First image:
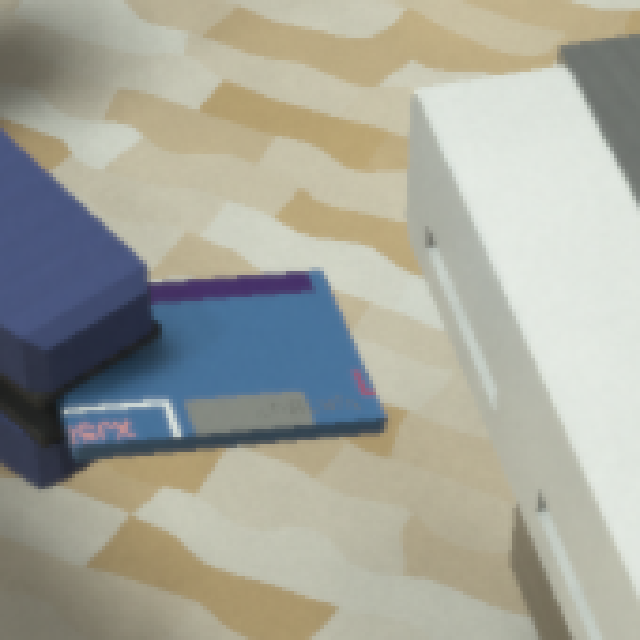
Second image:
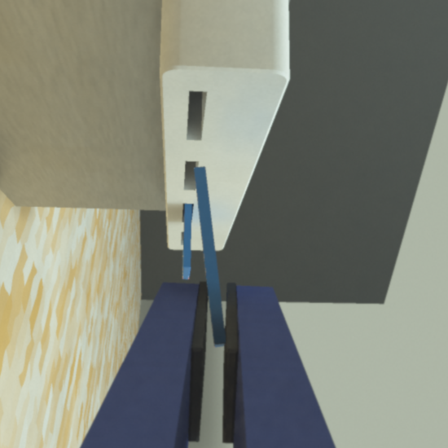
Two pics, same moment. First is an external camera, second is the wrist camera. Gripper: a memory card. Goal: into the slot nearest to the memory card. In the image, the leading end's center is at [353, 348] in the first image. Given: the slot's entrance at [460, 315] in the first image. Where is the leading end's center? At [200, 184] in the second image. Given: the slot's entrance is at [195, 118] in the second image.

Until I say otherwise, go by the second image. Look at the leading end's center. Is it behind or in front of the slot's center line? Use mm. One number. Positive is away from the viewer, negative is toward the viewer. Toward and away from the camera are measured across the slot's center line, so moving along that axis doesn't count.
3.5
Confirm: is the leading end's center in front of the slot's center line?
No
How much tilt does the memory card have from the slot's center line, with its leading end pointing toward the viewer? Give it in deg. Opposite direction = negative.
1.0
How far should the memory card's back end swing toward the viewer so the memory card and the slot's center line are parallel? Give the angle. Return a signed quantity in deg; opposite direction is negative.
1.0
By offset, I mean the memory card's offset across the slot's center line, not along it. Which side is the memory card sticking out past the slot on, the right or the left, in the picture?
right
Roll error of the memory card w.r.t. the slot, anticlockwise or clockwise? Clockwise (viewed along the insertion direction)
Anticlockwise
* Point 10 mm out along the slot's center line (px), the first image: [368, 331]
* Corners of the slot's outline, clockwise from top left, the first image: [427, 226], [496, 388], [494, 410], [426, 248]
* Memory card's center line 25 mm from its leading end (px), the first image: [118, 368]
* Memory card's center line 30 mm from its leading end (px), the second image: [218, 335]
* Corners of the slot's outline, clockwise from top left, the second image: [189, 90], [207, 91], [201, 140], [186, 140]
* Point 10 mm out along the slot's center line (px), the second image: [194, 166]
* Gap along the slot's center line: 12.6 mm
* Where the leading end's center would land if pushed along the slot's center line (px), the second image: [201, 124]
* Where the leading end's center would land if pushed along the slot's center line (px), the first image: [470, 329]
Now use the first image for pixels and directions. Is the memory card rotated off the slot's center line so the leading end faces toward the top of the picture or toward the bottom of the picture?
Down
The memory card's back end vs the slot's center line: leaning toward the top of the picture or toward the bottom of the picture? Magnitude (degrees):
Up, 4.6 degrees
